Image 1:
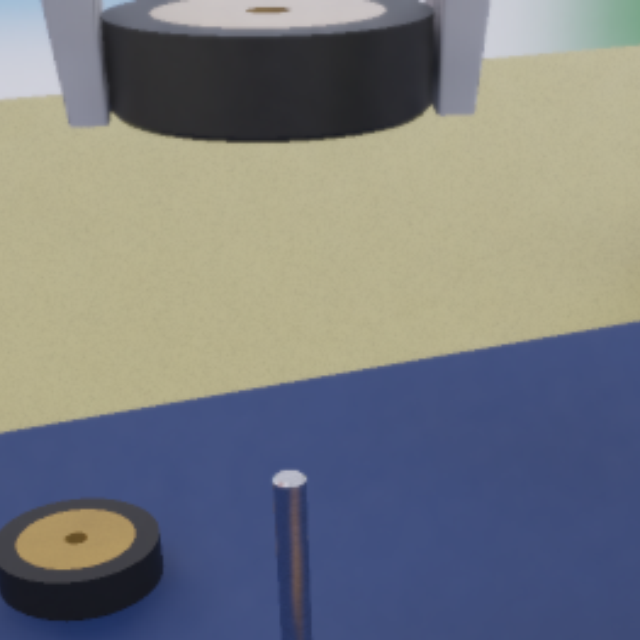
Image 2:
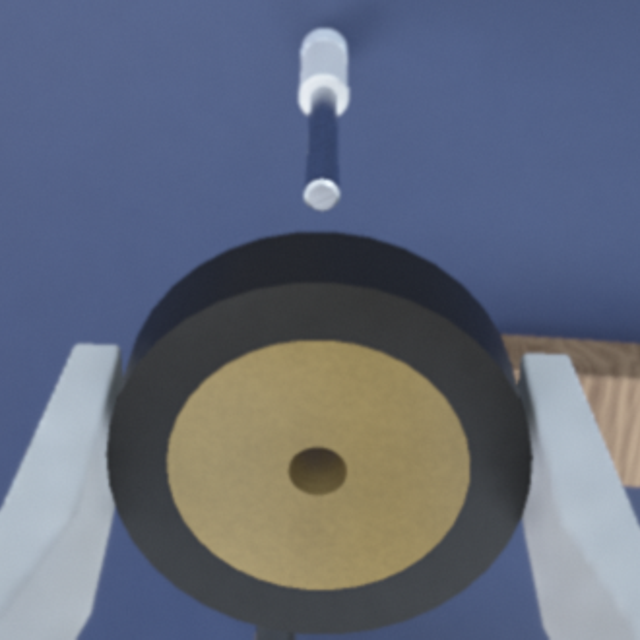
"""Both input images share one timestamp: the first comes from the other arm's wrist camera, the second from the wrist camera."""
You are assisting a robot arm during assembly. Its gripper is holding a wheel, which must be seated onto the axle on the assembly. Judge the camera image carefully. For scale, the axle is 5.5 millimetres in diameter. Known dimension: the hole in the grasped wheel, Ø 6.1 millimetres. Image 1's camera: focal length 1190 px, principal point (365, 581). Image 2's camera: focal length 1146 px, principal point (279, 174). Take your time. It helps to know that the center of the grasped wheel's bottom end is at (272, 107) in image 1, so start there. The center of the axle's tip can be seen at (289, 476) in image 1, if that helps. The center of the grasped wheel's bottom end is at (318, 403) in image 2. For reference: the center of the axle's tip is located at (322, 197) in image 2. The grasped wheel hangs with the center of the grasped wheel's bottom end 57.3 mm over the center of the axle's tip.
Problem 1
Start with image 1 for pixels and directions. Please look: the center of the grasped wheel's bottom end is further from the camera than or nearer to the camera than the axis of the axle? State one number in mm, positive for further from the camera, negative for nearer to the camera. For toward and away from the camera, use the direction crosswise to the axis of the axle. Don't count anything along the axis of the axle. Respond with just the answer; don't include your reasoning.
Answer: 0.0
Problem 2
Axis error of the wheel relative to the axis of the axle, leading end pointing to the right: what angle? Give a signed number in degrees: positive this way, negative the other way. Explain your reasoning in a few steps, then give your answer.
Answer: Leading end at (272, 107)
10 mm back along its center line: (269, 28)
If it were straight, that would be at (269, 28)
The difference has a component of 0.0 px to the left
At about 7.55 px/mm, that's 0.0 / 7.55 = 0.0 mm
Its tail end leans asin(0.0 / 10) = 0° that way
Answer: 0
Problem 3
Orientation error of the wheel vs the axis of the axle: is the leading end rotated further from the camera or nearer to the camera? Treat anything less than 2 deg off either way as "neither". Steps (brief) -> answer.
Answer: Leading end at (272, 107)
10 mm back along its center line: (269, 28)
If it were straight, that would be at (269, 28)
The difference has a component of 0.0 px further from the camera
At about 1.14 px/mm, that's 0.0 / 1.14 = 0.0 mm
Its tail end leans asin(0.0 / 10) = 0° that way
Answer: neither
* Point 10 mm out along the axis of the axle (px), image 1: (286, 420)
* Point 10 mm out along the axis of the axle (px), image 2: (321, 224)
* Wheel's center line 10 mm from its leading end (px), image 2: (317, 458)
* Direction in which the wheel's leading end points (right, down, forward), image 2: [0.04, -0.39, 0.92]
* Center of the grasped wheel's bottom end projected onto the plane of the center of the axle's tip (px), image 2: (322, 197)
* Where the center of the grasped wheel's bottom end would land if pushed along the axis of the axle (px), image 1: (289, 476)
